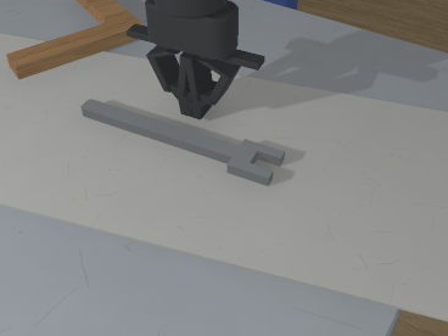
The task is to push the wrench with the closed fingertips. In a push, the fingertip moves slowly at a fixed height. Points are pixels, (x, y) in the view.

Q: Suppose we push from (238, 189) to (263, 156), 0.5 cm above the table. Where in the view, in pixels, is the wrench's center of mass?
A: (183, 138)

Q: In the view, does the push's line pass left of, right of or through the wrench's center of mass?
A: Right of it

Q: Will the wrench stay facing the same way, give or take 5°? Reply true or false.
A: false
